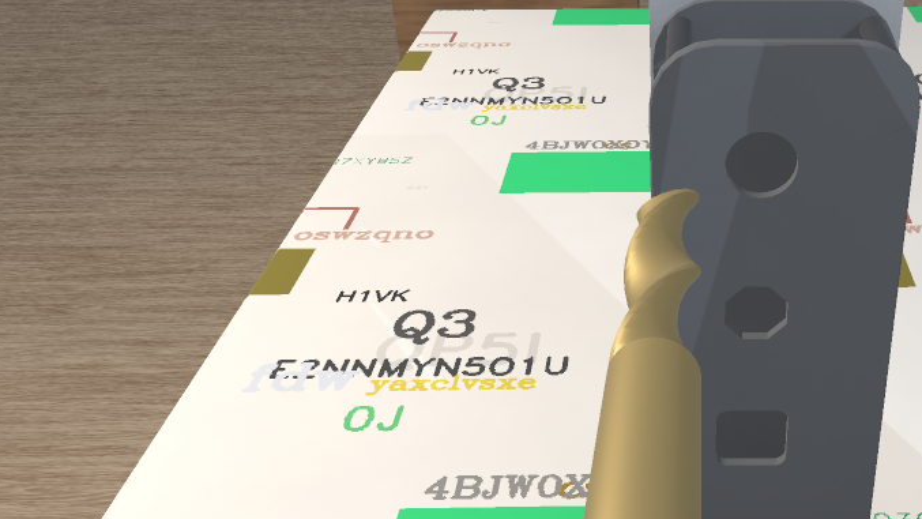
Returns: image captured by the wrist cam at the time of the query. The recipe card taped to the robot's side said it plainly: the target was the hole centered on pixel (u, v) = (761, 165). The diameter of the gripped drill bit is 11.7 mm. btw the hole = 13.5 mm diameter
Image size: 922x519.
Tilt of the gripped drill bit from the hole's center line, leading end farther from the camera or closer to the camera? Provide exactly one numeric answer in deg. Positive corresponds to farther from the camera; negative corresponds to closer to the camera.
6
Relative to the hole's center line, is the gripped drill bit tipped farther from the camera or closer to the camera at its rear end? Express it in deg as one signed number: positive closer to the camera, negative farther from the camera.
6
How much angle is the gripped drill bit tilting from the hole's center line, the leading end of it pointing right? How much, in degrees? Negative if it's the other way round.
0
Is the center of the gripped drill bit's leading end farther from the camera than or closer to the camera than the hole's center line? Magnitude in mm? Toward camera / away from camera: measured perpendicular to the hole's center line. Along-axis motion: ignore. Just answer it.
0 mm
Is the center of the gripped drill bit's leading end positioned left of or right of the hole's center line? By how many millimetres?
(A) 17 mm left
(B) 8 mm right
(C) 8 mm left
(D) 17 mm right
A
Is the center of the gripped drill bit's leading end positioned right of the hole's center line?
No
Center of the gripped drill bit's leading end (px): (667, 206)
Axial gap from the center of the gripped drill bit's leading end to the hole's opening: 13 mm
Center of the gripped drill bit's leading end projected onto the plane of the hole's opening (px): (669, 172)
